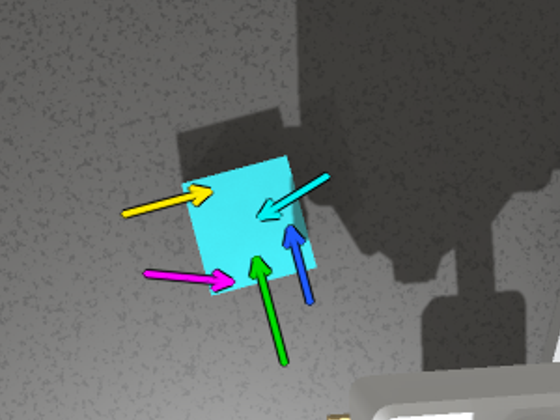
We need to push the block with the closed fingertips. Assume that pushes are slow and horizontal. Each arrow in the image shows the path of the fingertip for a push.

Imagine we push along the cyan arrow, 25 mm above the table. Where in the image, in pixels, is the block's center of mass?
(247, 224)

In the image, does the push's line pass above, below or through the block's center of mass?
Through it

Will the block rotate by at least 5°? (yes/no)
no
